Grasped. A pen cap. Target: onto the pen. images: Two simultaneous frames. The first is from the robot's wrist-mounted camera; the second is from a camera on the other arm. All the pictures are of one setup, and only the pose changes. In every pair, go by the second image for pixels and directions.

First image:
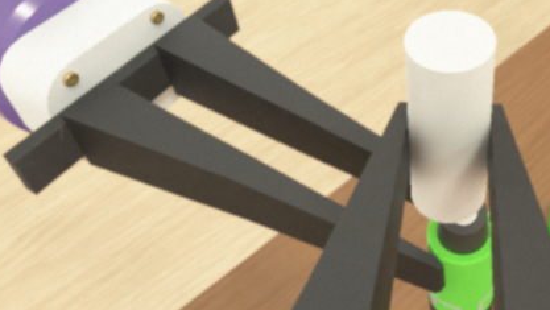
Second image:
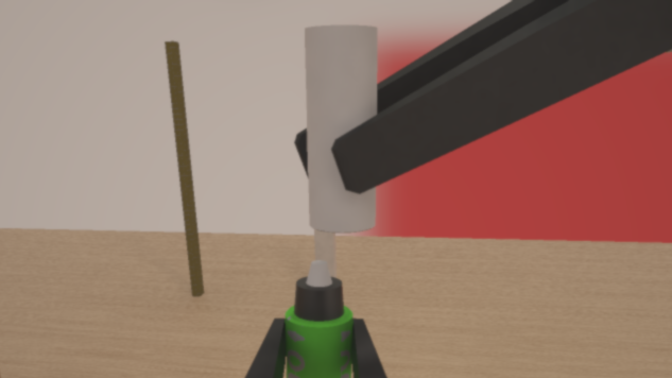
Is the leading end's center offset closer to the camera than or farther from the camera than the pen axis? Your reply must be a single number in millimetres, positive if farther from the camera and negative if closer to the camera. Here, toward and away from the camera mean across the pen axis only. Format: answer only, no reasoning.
-0.7

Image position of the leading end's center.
[342, 225]

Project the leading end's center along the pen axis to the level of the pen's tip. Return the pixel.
[341, 263]

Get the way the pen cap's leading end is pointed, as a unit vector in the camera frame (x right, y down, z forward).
[0.01, 0.95, 0.31]

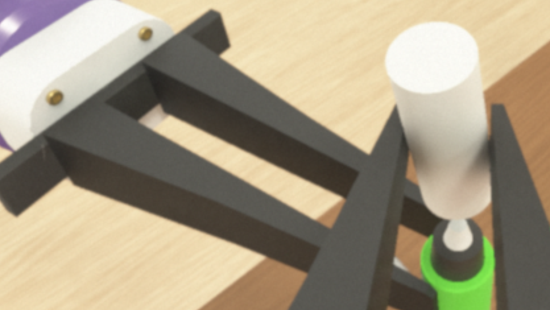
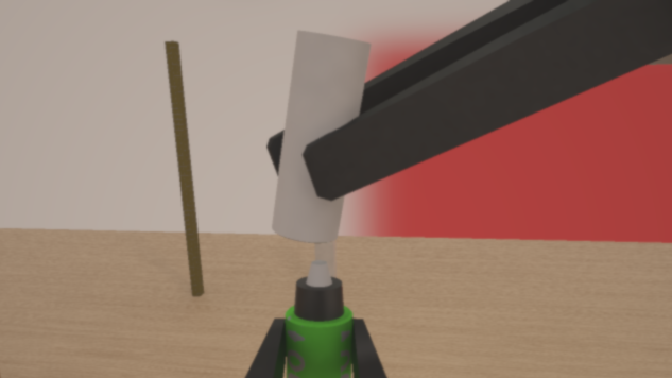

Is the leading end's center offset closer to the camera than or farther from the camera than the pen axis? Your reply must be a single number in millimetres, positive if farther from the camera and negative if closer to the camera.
-2.3

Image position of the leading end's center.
[304, 232]

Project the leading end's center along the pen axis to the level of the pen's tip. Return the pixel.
[304, 265]

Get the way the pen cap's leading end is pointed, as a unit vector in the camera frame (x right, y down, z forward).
[-0.17, 0.93, 0.34]

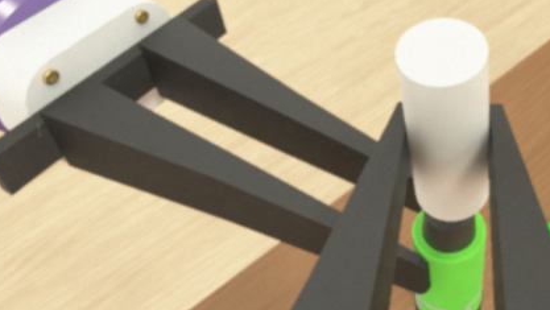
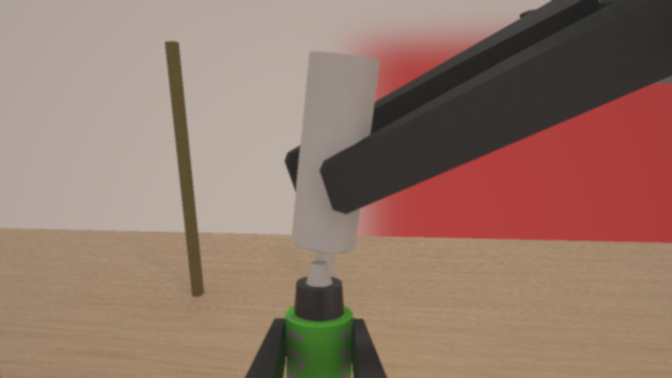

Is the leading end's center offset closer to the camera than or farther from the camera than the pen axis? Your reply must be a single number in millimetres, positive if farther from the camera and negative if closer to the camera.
1.4

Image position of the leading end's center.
[323, 244]

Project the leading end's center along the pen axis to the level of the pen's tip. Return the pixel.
[323, 261]

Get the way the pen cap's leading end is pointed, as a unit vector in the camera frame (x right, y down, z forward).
[-0.12, 0.95, 0.29]

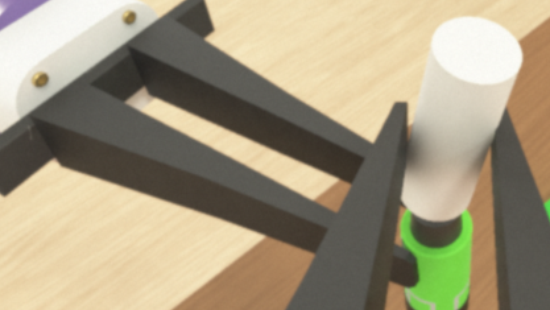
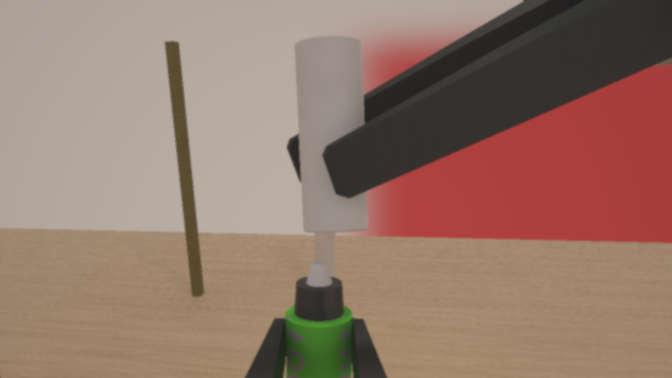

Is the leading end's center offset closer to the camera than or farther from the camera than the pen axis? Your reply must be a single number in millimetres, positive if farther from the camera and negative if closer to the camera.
2.4

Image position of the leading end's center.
[335, 230]

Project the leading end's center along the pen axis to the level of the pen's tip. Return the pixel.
[335, 260]

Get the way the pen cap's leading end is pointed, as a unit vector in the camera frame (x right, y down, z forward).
[0.04, 0.99, 0.13]

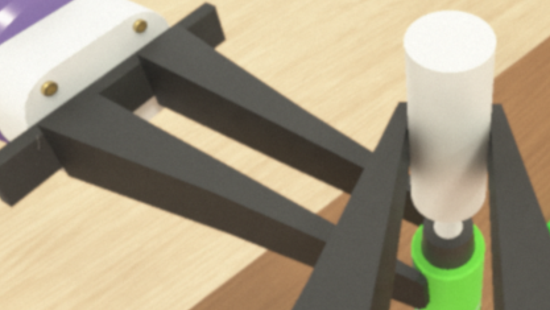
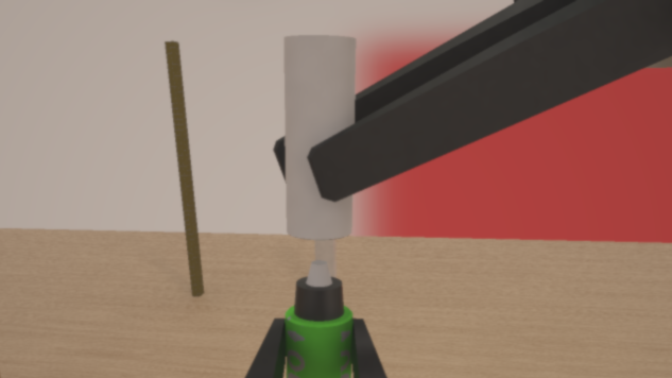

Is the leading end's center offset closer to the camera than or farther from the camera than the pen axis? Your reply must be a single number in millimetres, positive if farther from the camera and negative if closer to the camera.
0.0

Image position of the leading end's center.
[319, 232]

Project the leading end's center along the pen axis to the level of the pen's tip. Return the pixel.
[319, 262]

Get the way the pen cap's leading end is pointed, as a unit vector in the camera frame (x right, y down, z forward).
[-0.01, 0.95, 0.30]

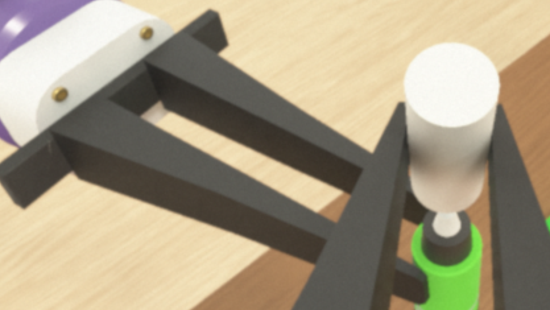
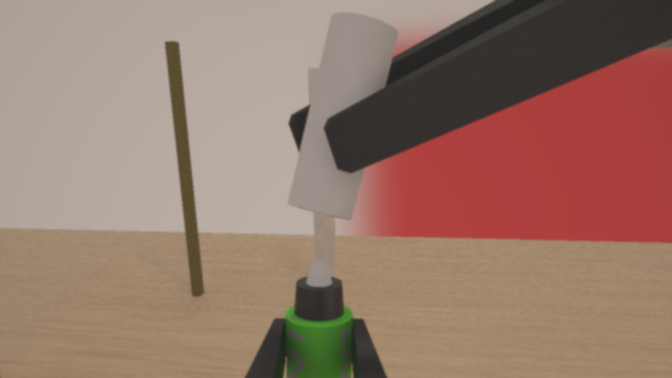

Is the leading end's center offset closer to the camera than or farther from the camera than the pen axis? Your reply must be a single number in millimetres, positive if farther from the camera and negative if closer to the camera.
0.0

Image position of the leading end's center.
[319, 211]

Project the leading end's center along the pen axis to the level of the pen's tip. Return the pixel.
[319, 262]

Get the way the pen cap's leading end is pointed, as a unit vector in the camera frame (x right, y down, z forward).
[-0.24, 0.96, 0.14]
